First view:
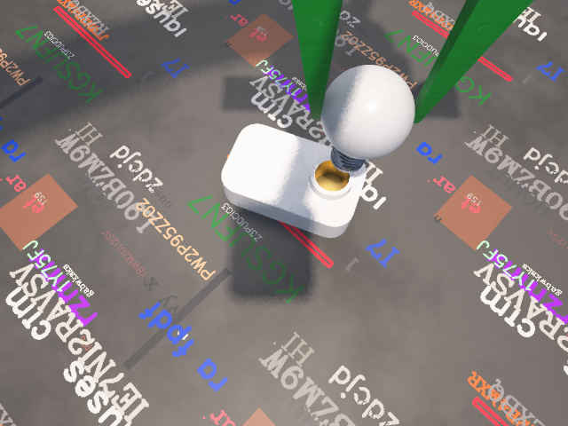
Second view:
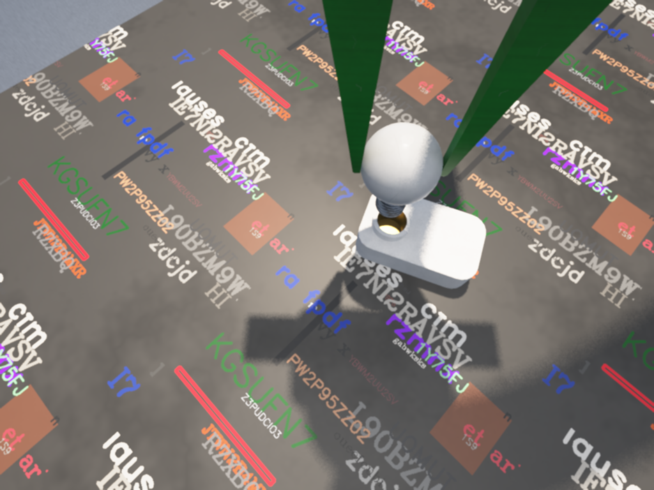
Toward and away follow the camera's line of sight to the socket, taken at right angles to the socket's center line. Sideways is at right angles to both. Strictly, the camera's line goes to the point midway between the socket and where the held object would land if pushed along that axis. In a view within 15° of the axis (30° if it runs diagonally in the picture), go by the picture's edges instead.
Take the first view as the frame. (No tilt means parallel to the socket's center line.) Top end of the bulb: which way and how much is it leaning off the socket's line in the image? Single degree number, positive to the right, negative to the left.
3°
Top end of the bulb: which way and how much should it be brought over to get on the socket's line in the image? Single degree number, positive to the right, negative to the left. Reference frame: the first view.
-3°
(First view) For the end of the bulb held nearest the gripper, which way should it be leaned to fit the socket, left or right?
left
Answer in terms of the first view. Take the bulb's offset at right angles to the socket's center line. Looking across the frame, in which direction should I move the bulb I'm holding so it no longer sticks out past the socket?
To the left.
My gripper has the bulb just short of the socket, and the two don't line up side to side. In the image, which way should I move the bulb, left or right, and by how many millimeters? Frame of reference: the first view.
Left, 4 mm
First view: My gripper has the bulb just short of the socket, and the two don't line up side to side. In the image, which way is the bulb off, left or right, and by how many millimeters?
Right, 4 mm
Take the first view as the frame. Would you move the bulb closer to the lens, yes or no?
Yes
